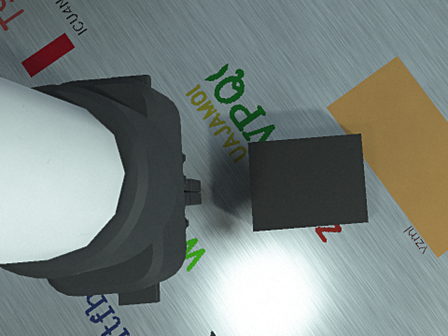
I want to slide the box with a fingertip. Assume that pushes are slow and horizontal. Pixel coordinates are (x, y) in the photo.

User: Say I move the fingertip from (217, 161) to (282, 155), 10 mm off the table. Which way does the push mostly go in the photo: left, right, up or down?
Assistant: right

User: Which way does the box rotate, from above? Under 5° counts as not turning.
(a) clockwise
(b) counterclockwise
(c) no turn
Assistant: a
